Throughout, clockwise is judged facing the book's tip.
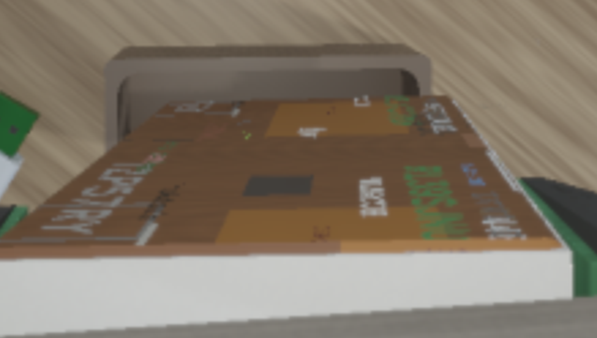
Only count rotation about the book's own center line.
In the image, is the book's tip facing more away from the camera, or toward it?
Away
